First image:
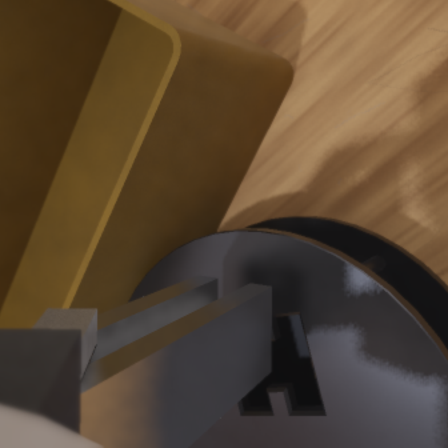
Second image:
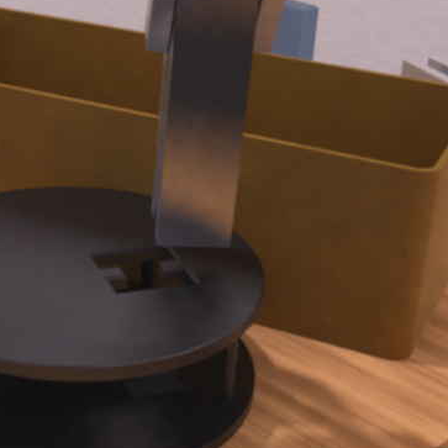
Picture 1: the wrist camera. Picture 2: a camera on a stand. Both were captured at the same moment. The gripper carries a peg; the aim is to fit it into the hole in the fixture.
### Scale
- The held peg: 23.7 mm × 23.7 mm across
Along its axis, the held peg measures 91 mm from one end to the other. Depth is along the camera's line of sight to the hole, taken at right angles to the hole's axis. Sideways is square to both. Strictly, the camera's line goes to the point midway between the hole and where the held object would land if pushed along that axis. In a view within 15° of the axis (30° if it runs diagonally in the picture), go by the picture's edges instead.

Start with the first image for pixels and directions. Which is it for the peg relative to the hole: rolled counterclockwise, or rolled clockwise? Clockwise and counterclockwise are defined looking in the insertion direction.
clockwise

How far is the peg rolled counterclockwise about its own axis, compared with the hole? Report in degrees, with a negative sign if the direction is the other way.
-16.4

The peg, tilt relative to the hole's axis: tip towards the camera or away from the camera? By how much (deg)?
away, 4.1 degrees

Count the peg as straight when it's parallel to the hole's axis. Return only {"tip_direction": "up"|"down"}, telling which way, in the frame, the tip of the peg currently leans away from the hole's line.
{"tip_direction": "up"}

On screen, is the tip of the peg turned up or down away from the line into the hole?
up

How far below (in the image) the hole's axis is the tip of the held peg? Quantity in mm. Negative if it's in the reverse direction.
-15.5

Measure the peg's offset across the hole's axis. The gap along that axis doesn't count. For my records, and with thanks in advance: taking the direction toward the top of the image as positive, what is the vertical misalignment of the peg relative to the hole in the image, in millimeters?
+15.5 mm
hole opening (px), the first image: [269, 365]
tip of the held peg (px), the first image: [233, 321]
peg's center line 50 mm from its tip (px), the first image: [131, 383]
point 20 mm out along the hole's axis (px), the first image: [236, 389]
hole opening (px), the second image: [143, 267]
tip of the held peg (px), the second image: [189, 227]
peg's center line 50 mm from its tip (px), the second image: [203, 89]
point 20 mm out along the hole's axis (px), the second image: [146, 213]
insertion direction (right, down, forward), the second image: [-0.02, 0.90, 0.43]
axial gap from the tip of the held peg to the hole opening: 12.2 mm
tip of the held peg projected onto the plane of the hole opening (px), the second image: [187, 260]
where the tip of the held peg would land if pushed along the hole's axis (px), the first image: [253, 311]

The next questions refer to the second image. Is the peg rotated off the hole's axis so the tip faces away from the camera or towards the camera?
away

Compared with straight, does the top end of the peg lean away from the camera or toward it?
toward

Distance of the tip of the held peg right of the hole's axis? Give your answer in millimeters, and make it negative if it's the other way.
+14.5

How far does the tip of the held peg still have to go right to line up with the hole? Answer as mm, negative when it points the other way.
-14.5
